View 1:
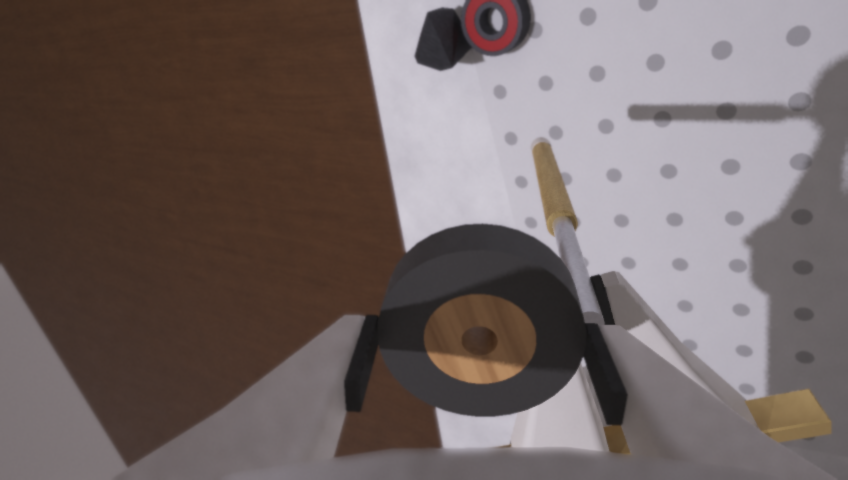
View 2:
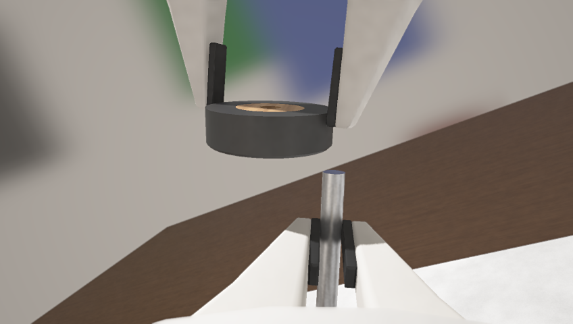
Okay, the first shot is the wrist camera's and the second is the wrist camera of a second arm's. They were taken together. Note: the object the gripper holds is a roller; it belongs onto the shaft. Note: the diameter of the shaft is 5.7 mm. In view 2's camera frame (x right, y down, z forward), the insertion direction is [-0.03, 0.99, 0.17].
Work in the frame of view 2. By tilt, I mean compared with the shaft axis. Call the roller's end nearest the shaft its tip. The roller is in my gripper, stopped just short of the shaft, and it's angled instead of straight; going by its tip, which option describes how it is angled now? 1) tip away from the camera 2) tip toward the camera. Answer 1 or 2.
1
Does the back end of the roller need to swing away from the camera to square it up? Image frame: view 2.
Yes
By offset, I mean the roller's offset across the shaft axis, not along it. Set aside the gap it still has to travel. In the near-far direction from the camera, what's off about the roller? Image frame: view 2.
It's too far from the camera.
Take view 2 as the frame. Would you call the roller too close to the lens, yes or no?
No
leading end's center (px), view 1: [480, 306]
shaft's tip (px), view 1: [589, 323]
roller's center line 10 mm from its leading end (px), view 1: [479, 339]
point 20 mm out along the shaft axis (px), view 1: [606, 386]
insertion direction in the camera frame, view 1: [0.14, -0.38, 0.92]
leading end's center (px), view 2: [269, 143]
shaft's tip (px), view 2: [333, 172]
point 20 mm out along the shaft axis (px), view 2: [338, 93]
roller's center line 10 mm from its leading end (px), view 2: [270, 109]
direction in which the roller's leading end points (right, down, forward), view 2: [-0.02, 0.96, 0.27]
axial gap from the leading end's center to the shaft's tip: 5.2 mm
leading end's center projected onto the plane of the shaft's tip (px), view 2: [269, 160]
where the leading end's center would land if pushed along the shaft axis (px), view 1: [481, 293]
